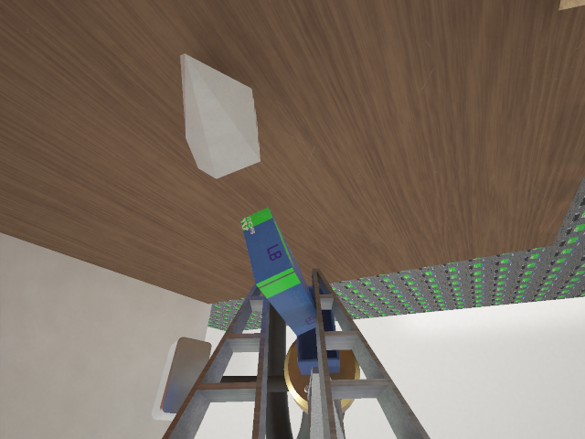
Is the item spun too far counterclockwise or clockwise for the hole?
Counterclockwise
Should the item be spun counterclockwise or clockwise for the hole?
Clockwise
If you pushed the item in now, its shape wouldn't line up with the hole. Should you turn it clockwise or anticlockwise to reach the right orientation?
Turn it clockwise.
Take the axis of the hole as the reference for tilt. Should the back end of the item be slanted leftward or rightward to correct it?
It should be slanted rightward.
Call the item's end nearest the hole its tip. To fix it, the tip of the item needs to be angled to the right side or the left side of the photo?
It needs to be angled to the left side.
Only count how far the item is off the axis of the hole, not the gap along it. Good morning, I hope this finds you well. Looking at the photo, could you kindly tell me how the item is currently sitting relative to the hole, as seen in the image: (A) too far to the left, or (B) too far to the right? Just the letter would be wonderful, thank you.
A
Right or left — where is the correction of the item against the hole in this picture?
Right
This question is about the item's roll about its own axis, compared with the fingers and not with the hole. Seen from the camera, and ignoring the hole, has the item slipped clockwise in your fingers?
No
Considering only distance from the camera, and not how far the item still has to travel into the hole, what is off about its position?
It is too far from the camera
